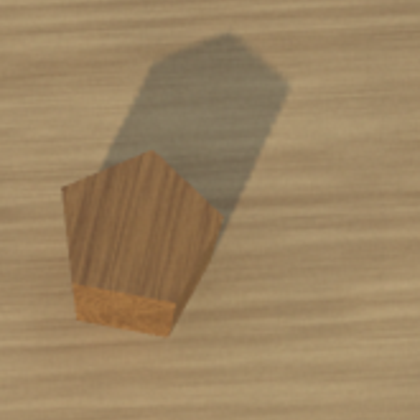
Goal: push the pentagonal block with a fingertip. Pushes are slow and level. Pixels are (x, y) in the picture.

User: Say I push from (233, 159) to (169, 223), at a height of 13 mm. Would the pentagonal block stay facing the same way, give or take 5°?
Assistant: Yes
